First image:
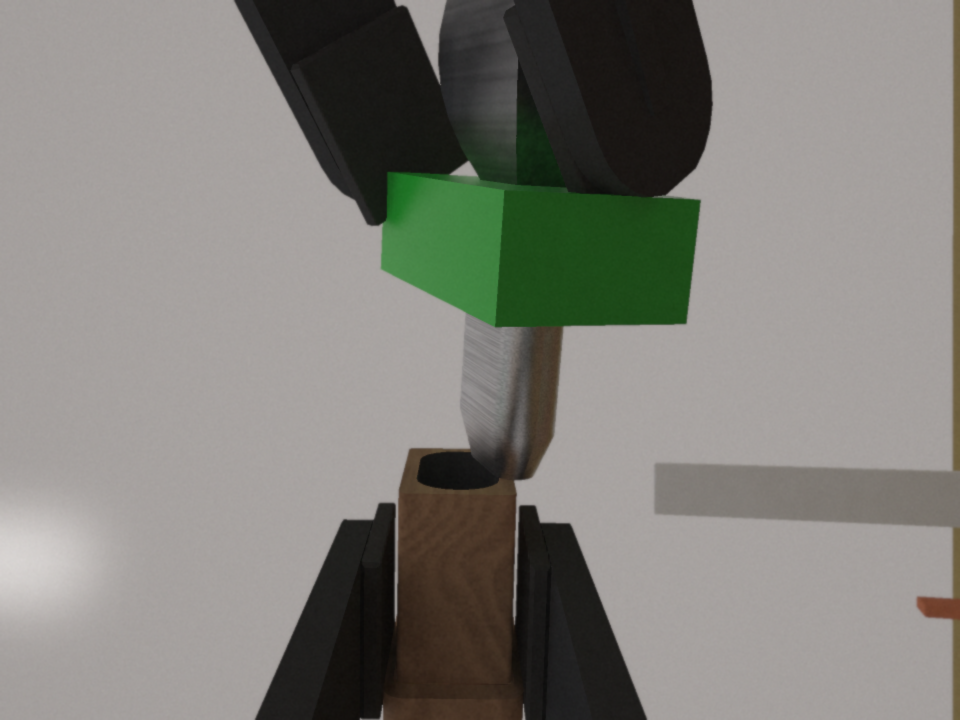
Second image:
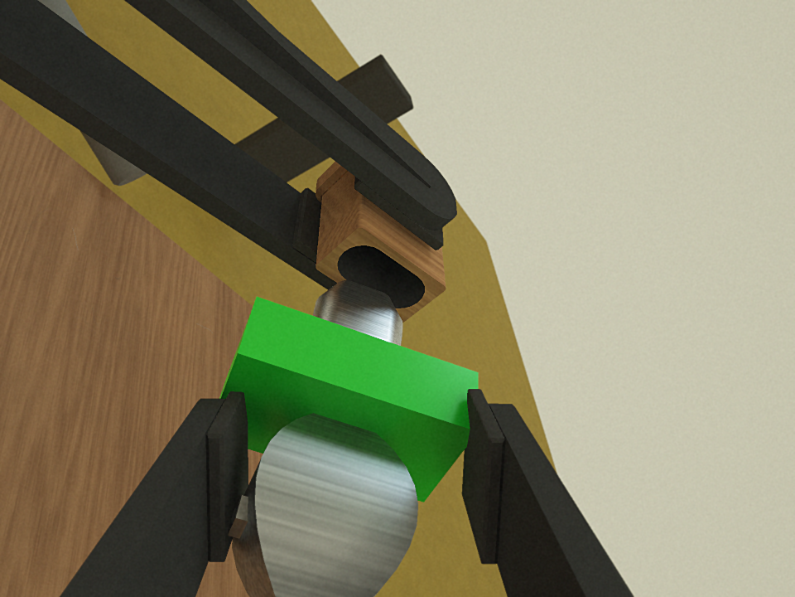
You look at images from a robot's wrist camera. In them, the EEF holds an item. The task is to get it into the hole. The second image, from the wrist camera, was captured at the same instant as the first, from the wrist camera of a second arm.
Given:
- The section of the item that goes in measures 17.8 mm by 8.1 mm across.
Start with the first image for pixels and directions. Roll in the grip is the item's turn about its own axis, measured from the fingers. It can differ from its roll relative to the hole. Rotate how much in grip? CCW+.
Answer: +19°

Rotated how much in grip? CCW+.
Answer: -19°

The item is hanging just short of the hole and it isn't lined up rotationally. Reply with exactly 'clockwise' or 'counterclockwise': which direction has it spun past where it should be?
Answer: counterclockwise

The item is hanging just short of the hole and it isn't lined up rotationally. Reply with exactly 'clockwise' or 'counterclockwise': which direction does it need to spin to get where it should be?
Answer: clockwise

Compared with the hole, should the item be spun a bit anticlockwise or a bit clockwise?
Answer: clockwise

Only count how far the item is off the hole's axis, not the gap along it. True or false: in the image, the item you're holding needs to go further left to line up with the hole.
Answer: True

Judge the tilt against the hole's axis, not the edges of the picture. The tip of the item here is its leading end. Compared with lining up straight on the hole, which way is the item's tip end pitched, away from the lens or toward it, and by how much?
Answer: Away from the lens, 6°

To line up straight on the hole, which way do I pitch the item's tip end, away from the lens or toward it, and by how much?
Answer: Toward the lens, 6°

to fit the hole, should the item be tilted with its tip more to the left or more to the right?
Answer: right

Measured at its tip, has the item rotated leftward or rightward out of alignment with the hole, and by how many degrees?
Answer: Leftward, 2°

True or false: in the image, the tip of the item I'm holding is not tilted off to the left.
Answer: False
